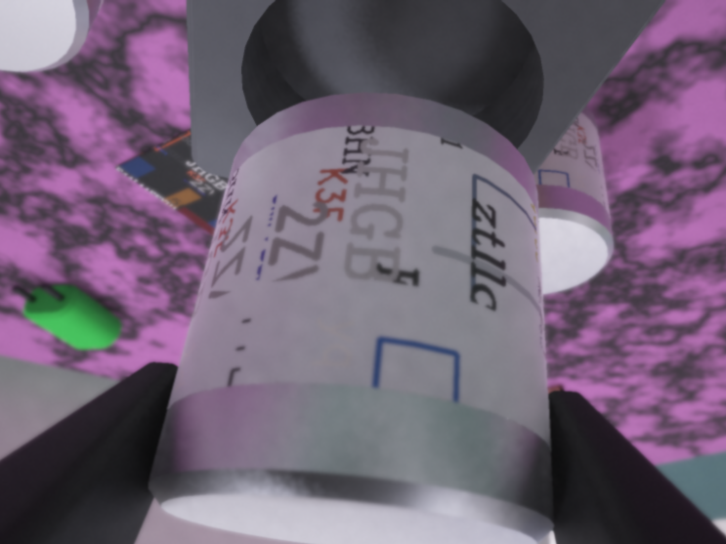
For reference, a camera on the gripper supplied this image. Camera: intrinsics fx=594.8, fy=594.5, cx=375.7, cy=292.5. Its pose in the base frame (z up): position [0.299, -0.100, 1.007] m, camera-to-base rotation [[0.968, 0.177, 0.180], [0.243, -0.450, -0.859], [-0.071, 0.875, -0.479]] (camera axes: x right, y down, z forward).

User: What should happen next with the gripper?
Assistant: It's lined up and straight, so slide it straight in.
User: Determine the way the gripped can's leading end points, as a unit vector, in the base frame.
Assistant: [0.02, 0.01, -1.00]
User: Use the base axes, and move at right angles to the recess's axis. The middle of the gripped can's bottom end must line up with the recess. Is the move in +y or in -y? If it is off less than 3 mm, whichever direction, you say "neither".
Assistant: neither
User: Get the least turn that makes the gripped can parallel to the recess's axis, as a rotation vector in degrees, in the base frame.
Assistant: [0, 1, 0]
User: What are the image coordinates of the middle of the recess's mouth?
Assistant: [390, 104]
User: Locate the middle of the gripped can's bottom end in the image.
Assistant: [383, 199]
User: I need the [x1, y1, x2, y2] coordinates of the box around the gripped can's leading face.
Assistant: [246, 93, 523, 269]
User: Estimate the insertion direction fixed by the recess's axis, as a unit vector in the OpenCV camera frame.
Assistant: [0.07, -0.88, 0.48]
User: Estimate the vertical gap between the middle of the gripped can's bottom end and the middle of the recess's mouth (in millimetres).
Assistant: 21.2
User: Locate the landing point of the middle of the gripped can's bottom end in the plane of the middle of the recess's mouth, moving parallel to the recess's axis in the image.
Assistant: [390, 108]
